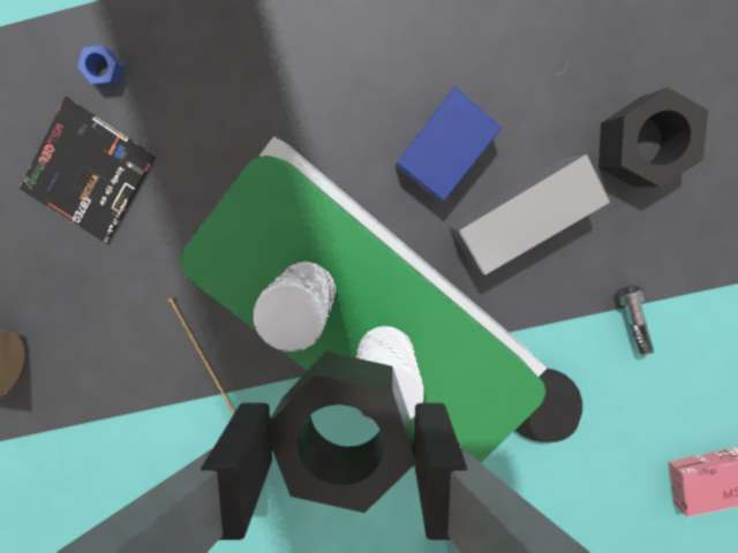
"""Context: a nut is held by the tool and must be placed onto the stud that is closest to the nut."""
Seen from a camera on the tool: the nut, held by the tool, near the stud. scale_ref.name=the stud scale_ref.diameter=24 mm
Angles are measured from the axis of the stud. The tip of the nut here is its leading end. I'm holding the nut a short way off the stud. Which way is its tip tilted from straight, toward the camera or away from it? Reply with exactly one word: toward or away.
away
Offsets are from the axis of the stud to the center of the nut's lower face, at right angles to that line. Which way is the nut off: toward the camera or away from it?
Away from the camera, 4.2 mm.
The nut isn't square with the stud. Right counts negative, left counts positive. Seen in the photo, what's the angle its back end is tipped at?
3°
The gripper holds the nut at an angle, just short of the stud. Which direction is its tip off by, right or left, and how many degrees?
Right, 3 degrees
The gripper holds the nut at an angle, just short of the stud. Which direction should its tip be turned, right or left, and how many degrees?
Left, 3 degrees
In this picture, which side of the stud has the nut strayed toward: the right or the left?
It has strayed toward the left.
